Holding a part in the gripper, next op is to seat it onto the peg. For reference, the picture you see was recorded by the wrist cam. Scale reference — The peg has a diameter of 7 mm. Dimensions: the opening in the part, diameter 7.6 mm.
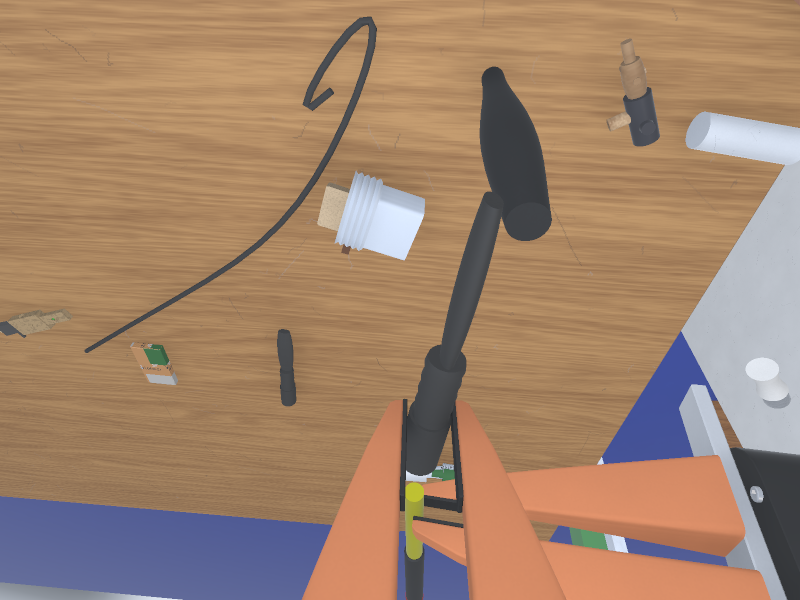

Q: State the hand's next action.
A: Swing the part's tail end 9.7° to the left and 5.0° nearer to the camera, pivoting on its leading end. Move the part 1.2 mm to the left. Then slide it straight on.
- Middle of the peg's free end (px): [414, 492]
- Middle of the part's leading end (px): [418, 458]
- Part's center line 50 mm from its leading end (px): [451, 343]
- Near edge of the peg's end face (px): [414, 501]
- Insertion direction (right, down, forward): [0.02, 0.76, 0.65]
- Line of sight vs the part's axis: 35.7°
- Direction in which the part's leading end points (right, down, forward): [-0.15, 0.80, 0.58]
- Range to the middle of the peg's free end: 17.5 cm
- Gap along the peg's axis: 22.7 mm
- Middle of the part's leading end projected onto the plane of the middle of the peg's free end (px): [417, 491]
